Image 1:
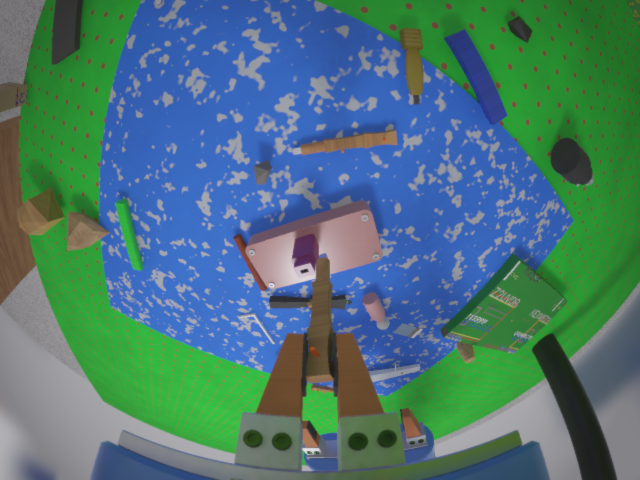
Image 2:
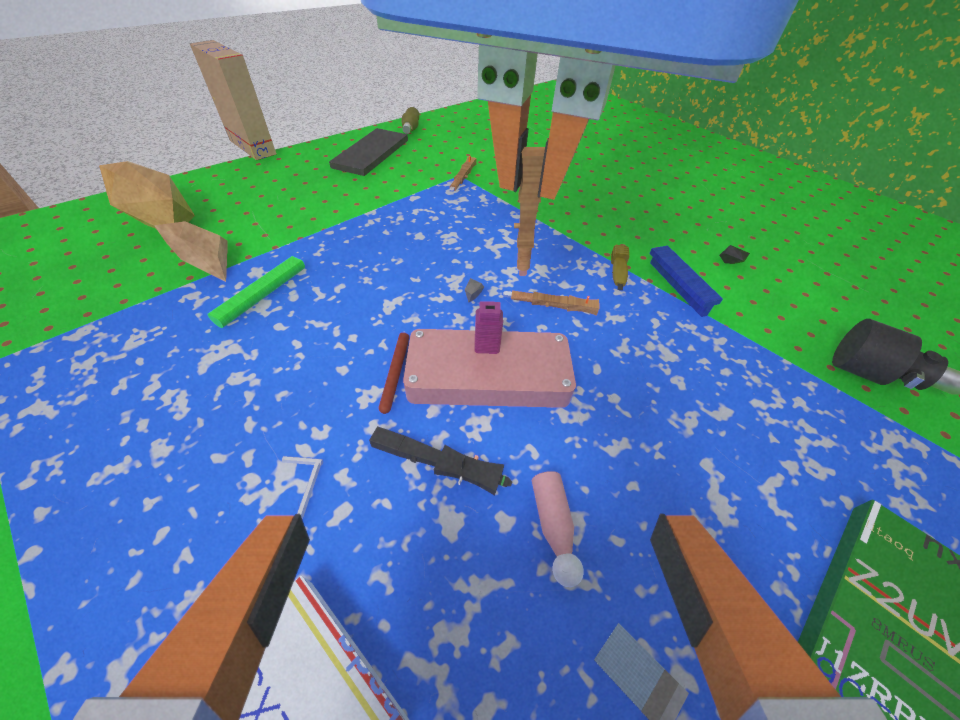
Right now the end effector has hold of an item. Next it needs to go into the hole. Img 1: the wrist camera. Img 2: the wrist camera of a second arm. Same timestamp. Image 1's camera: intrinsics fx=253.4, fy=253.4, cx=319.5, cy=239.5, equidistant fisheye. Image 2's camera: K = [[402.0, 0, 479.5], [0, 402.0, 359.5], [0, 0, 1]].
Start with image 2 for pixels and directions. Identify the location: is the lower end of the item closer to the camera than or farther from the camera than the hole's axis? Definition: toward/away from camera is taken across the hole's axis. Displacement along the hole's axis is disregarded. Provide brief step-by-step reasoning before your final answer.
Image 2: tip at x=522, y=275, hole at x=490, y=307
Image 1: tip at x=323, y=254, hole at x=304, y=271
Let g be the gap along the axis, d the offset away from image 2's camera, and s the offset to the right in image 2
s ≈ 15.4 mm
In image 2 it looks 18.4 mm out along the axis: 0.73 g + 0.68 d - 0.03 s = 18.4
In image 1 it looks -9.5 mm out along the axis: 0.63 g - 0.73 d - 0.25 s = -9.5
Solving: g = 10.3 mm, d = 16.7 mm
So: farther
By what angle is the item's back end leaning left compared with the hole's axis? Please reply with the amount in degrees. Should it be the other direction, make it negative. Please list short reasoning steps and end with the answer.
Tip at x=522, y=275
50 mm back along its center line: x=530, y=190
If it were straight, that would be at x=535, y=185
The difference has a component of 5.4 px left
At about 2.27 px/mm, that's 5.4 / 2.27 = 2.4 mm
Its back end leans asin(2.4 / 50) = 3° that way, so its tip points right
So: 3
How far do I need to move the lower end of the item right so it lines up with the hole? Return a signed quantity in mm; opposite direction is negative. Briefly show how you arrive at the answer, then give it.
Tip at x=522, y=275, hole at x=490, y=307
Gap along the axis ≈ 10.3 mm
Pushed straight in, it lands at x=520, y=290
Its miss has a component of 28.1 px right
Scale that way ≈ 1.83 px/mm
Offset = 28.1 / 1.83 = 15.4 mm
So: -15.4
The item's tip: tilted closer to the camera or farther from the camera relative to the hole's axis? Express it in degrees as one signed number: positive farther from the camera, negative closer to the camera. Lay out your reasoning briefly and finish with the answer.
If it were straight, the item would be seen about 52° from end-on
It's seen about 47° from end-on
Its back end leans 52 - 47 = 5° closer to the camera, so its tip points farther from the camera
So: 5
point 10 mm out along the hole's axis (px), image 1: x=303, y=282
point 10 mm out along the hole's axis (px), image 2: x=491, y=292
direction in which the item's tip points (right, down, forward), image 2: [0.02, 0.57, 0.82]
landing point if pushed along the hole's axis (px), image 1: x=323, y=243
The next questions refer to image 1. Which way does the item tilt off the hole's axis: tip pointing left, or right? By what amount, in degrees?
1° right
